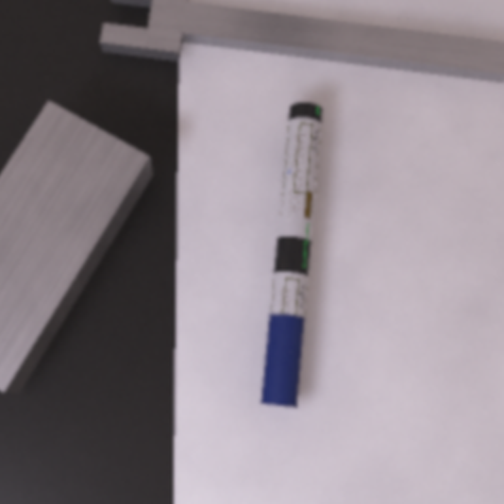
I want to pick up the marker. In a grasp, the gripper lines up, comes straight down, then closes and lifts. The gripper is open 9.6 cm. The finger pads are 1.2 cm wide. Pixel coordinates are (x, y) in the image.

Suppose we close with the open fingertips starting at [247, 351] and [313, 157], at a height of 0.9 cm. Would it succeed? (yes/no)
no
